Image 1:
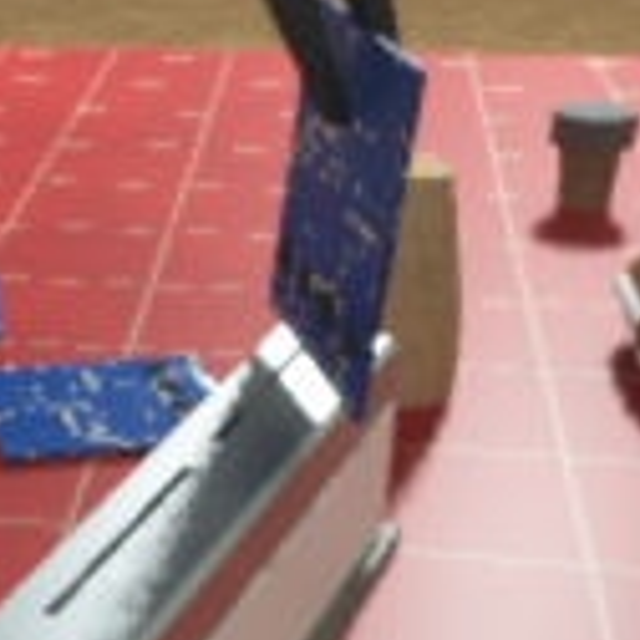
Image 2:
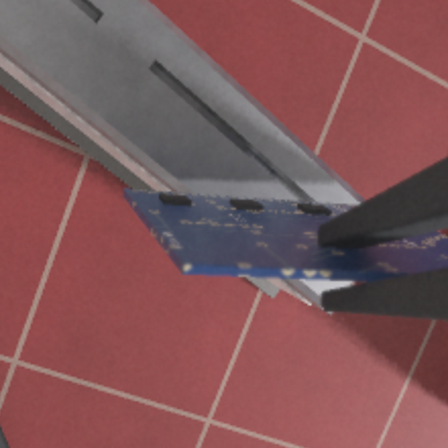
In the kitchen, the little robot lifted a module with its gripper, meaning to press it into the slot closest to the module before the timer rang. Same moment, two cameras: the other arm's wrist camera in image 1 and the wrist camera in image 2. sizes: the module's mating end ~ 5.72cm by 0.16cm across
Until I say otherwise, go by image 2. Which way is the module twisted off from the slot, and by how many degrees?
Counterclockwise, 34°
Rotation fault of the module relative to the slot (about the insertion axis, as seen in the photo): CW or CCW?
CCW
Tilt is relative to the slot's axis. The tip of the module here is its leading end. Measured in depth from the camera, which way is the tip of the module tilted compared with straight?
Away from the camera
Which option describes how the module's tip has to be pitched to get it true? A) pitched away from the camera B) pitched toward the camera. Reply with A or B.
B
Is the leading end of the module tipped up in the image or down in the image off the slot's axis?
Up
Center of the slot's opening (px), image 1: x=266, y=385
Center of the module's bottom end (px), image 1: x=311, y=359
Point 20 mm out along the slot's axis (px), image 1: x=272, y=287
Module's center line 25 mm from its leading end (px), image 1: x=331, y=236
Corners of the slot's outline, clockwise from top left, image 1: x=306, y=336, x=317, y=337, x=220, y=441, x=208, y=438
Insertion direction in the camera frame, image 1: [0.03, 0.90, 0.44]
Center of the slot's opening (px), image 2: x=260, y=159
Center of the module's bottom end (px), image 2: x=260, y=201
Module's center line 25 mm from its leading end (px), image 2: x=295, y=225
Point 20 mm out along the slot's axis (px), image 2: x=293, y=167
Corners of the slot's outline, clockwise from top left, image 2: x=156, y=60, x=357, y=237, x=350, y=246, x=149, y=69
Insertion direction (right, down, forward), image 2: [-0.36, -0.33, 0.87]
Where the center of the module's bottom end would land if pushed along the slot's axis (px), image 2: x=253, y=199
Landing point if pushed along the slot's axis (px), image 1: x=309, y=384
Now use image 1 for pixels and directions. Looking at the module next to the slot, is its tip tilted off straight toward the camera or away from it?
Its tip is tilted off away from the camera.
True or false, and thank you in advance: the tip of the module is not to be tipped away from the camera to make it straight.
True
